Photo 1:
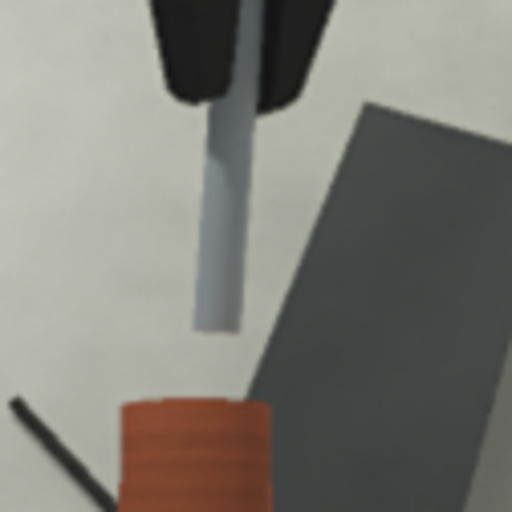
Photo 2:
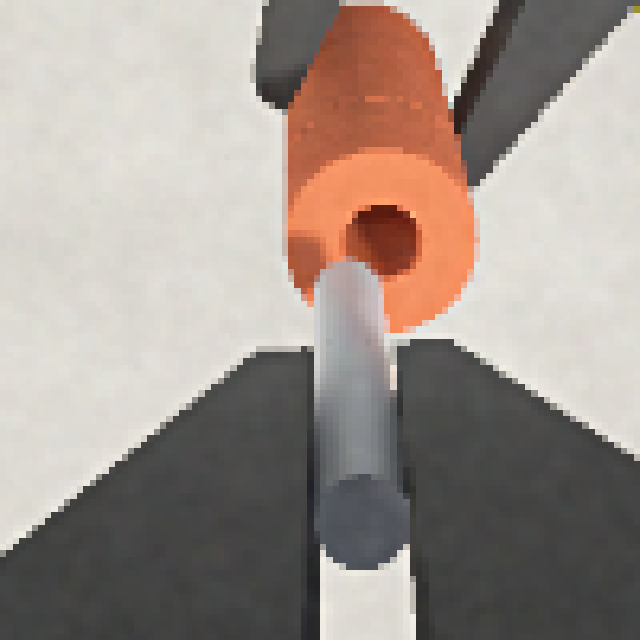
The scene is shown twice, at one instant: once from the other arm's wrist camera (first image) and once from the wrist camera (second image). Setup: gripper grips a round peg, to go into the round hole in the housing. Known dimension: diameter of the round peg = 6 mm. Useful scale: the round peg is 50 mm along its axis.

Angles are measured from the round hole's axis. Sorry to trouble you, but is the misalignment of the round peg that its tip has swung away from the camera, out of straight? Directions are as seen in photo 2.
Yes
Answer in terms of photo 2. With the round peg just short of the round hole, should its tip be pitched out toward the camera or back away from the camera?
Out toward the camera
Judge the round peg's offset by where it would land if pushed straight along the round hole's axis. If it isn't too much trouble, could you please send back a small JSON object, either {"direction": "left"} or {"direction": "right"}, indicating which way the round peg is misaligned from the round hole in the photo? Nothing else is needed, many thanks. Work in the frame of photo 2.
{"direction": "left"}
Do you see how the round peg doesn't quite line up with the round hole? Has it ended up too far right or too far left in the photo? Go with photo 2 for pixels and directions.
It's ended up too far left.
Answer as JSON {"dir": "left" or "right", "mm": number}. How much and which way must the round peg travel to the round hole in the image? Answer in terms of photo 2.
{"dir": "right", "mm": 3.4}
